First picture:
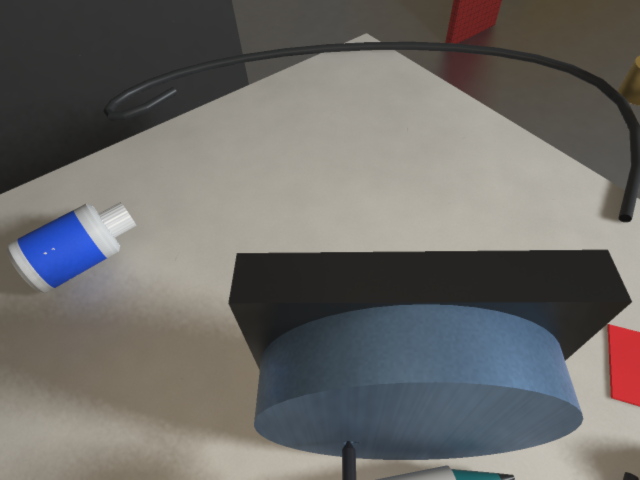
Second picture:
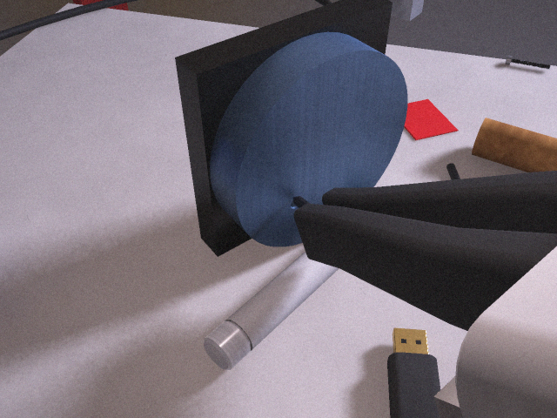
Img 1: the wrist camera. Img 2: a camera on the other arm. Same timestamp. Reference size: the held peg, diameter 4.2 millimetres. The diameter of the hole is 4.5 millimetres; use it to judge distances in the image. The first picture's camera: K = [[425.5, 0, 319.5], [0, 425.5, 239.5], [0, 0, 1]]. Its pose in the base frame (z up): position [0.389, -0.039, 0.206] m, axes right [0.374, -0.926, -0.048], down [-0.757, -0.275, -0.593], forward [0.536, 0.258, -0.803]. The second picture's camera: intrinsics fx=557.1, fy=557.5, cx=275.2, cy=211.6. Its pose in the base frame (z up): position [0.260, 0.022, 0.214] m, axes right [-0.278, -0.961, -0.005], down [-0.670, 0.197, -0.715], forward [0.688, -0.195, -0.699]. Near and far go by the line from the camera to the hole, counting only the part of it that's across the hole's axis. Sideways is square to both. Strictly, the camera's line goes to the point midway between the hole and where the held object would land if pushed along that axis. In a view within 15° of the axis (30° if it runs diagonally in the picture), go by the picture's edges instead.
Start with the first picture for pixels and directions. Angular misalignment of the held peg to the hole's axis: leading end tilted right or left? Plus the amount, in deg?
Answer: 0°

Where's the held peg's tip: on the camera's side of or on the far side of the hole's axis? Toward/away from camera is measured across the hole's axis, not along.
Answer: Camera's side

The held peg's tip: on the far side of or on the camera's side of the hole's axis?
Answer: Camera's side

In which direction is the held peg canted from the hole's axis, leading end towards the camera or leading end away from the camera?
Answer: Away

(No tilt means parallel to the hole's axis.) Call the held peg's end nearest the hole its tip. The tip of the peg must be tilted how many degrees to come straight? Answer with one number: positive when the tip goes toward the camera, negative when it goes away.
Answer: +6°
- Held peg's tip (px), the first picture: [348, 441]
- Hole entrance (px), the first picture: [352, 443]
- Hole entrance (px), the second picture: [295, 203]
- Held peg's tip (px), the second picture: [293, 197]
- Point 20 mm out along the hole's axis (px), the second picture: [328, 231]
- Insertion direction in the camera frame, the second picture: [-0.60, -0.56, 0.57]
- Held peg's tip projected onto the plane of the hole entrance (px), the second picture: [293, 197]
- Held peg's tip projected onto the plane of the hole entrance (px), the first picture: [348, 440]

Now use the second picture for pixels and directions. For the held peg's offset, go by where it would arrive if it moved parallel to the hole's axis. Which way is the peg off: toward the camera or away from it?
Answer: Toward the camera, 3.8 mm.

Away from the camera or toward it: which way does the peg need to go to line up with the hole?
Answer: away
